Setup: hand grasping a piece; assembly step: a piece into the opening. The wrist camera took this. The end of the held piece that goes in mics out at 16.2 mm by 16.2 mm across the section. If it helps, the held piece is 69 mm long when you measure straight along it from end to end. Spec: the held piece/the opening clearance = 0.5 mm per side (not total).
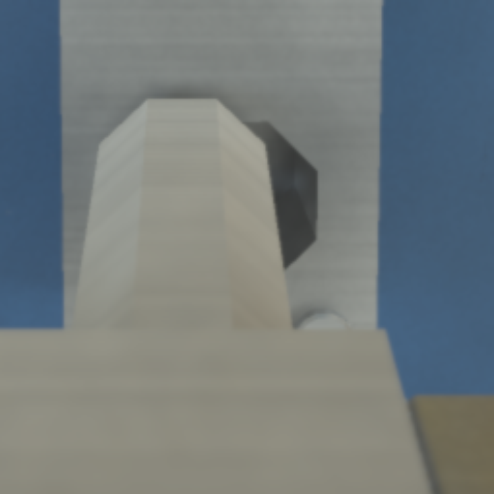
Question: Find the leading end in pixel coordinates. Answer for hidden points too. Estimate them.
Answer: (182,170)
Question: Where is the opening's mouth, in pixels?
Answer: (232,205)
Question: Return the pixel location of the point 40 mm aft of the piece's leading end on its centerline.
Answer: (182,415)
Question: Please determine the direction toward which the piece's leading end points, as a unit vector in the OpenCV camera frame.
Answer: [0.00, -0.33, 0.95]
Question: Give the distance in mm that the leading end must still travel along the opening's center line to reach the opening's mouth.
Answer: Hard to tell when looking along the axis: about 0 to 4 mm. A look from the side would help.
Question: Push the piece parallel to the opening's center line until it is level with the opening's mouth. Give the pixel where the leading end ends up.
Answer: (181,166)
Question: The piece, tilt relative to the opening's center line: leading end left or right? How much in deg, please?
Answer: 0 degrees
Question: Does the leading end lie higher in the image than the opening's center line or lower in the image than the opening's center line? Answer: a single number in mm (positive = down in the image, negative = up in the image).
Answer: -4.0
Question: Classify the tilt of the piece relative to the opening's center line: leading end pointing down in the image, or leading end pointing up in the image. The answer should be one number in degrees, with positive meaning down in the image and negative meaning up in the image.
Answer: -12
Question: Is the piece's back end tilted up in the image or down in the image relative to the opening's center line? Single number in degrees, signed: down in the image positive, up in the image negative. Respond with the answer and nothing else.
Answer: +12
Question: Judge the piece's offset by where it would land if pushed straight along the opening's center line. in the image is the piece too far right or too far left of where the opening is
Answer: too far left
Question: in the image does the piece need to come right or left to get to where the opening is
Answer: right
